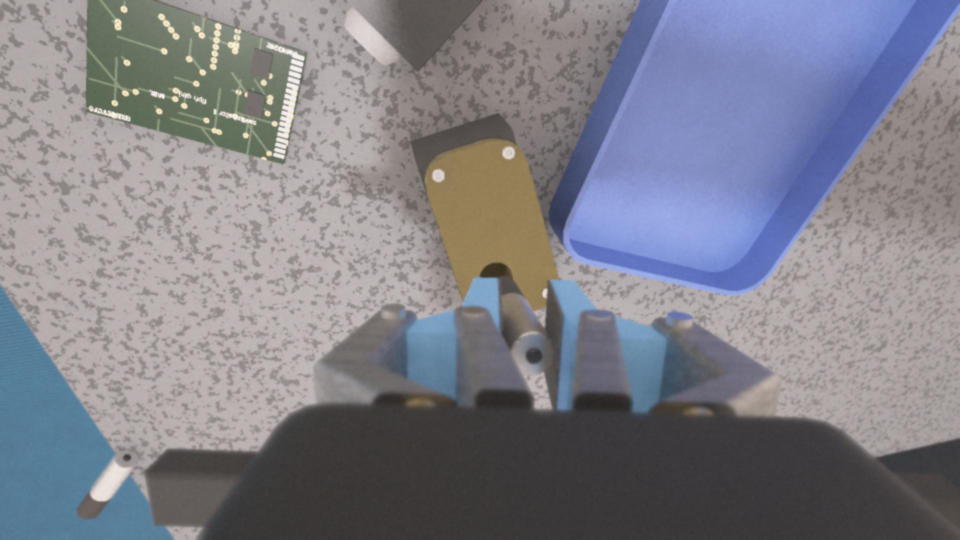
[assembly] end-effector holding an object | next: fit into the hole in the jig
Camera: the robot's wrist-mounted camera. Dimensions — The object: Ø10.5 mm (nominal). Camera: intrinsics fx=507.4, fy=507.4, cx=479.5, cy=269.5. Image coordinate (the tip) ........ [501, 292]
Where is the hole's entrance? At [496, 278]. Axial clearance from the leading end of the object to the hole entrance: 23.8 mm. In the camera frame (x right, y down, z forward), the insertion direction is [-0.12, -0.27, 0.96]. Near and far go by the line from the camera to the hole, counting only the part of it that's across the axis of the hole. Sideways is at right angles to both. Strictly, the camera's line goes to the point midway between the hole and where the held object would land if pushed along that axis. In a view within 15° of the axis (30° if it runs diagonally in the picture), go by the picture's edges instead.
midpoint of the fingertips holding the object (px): [521, 322]
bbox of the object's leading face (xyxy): [485, 276, 517, 308]
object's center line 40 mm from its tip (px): [529, 347]
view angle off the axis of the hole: 19°
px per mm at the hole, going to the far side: 2.7
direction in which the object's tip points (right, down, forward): [-0.12, -0.27, 0.96]
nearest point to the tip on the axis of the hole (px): [507, 301]
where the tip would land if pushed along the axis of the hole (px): [490, 271]

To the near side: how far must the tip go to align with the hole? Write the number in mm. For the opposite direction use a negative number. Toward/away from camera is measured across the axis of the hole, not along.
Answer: -3.4

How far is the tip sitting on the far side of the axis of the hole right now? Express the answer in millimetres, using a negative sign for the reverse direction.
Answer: -3.4

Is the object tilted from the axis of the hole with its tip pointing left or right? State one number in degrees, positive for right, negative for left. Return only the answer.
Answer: 0
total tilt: 0°
